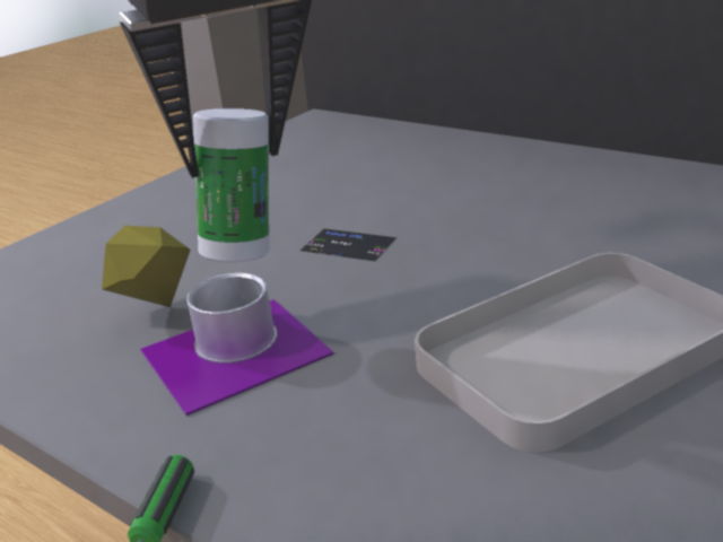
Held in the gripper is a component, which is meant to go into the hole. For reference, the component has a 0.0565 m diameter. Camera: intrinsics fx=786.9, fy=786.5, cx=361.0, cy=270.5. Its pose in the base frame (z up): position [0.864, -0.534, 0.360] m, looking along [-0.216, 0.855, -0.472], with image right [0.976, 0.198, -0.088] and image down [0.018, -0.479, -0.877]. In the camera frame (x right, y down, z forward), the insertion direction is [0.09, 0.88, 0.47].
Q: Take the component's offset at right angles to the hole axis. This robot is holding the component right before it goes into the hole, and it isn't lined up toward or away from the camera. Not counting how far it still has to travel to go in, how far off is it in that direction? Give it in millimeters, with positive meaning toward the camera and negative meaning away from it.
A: -4 mm
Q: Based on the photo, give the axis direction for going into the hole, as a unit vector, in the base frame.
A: [0.00, 0.00, -1.00]
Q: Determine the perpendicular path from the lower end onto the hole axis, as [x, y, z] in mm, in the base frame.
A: [-8.9, -8.6, 0.0]
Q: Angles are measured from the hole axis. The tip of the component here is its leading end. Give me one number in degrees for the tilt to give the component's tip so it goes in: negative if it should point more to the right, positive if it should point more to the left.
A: -8.7°
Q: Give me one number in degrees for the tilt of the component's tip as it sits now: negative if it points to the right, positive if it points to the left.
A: +8.7°
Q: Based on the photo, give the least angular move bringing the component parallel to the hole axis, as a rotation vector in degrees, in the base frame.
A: [11, -5, 0]
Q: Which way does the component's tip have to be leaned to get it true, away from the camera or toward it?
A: Away
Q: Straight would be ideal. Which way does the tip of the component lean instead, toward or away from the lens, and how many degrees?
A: Toward the lens, 7.7°
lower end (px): x=234, y=252
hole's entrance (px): x=226, y=291
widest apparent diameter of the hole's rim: 72 px
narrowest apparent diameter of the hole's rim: 33 px
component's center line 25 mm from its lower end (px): x=233, y=222
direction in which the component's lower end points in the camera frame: [-0.03, 0.95, 0.32]
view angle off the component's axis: 72.5°
